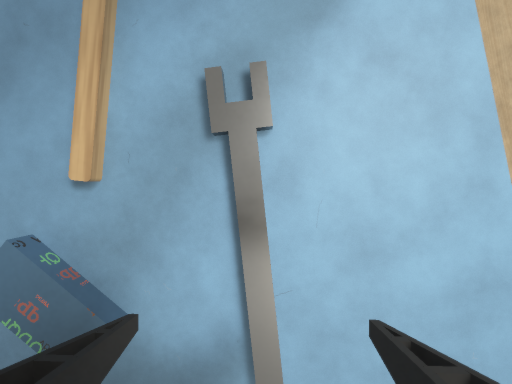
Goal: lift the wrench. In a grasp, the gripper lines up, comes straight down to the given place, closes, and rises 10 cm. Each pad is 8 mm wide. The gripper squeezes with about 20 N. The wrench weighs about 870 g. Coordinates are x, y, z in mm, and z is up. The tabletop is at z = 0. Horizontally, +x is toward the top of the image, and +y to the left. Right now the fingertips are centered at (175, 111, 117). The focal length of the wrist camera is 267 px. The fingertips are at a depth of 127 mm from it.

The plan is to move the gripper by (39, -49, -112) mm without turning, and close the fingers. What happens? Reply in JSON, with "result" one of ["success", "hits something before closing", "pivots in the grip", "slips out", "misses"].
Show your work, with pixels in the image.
Open fingertips: (251, 215) and (376, 217)
Their height above the table: 5 mm
Way in: a finger hits the wrench at (245, 212).
Answer: {"result": "hits something before closing"}

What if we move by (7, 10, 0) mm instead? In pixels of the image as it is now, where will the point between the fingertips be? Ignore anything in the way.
(231, 309)

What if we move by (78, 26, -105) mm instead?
(227, 171)

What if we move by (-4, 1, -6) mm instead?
(249, 326)

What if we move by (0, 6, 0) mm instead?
(240, 324)

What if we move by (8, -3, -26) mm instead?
(259, 287)

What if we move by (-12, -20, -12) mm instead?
(291, 336)

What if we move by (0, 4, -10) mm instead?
(244, 314)

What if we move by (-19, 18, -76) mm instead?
(233, 297)
